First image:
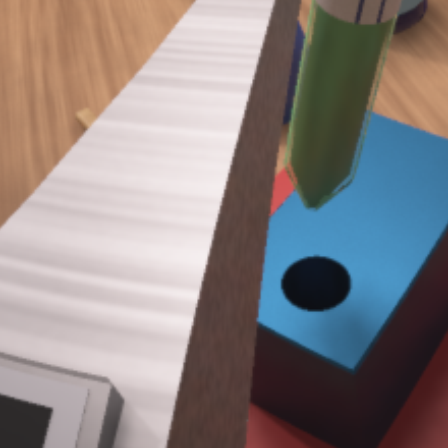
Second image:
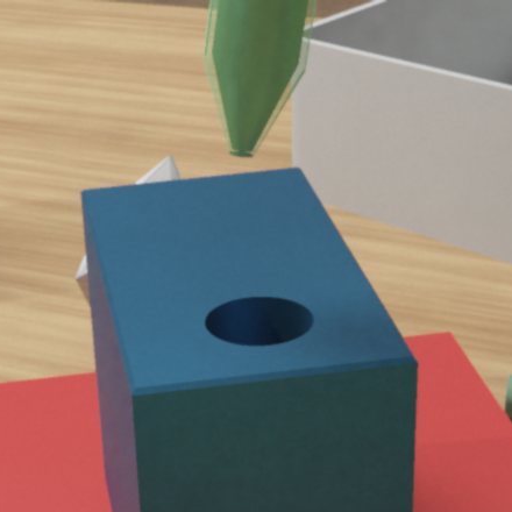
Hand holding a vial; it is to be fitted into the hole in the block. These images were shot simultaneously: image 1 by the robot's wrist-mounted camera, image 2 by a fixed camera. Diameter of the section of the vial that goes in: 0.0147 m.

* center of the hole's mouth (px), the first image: (316, 283)
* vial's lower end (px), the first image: (312, 204)
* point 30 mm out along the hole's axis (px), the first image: (303, 206)
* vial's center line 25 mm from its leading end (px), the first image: (328, 127)
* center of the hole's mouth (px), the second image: (259, 320)
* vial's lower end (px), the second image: (241, 154)
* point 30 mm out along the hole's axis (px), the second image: (254, 132)
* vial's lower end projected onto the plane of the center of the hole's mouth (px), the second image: (245, 308)
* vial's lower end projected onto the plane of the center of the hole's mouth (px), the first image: (321, 268)

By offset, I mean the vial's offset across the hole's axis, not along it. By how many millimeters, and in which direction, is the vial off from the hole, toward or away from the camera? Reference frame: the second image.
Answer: 4 mm away from the camera

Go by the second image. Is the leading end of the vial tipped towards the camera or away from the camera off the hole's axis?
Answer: towards

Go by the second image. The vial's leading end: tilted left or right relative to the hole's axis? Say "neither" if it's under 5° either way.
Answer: left

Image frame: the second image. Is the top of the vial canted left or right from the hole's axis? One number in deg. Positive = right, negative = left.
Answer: 10
